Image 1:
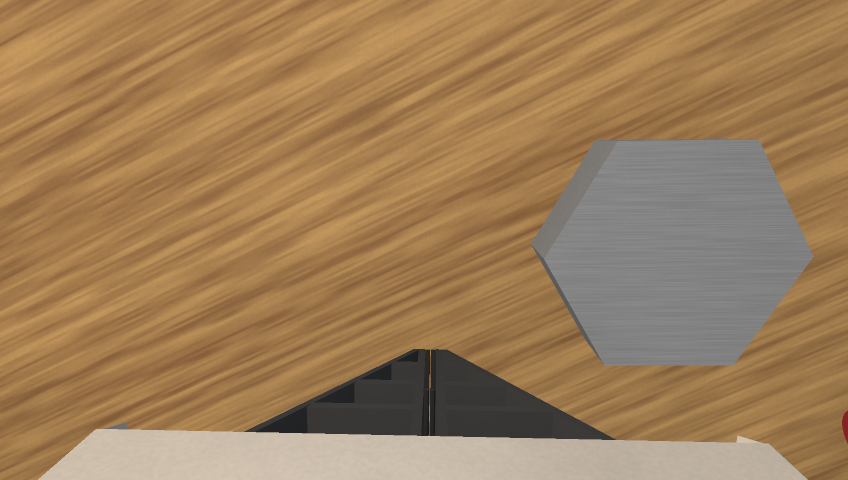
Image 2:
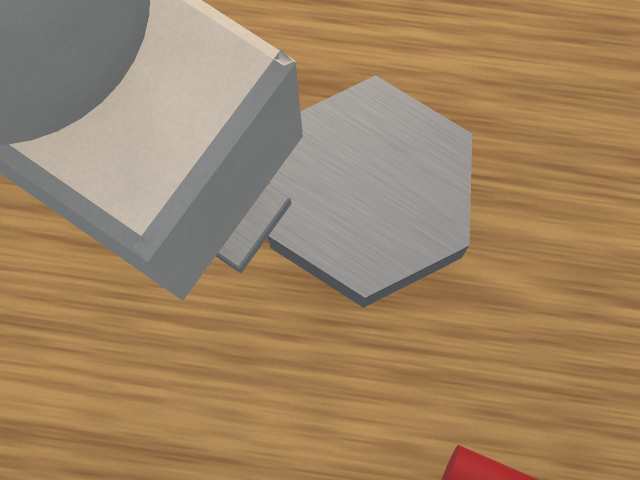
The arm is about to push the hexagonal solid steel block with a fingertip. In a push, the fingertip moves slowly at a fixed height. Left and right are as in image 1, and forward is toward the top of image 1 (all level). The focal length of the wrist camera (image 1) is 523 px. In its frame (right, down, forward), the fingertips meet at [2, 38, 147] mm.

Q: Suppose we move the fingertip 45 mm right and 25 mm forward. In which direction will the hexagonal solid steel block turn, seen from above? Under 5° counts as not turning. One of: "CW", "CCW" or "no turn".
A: no turn

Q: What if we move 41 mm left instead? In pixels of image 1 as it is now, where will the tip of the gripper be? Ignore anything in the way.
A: [284, 372]
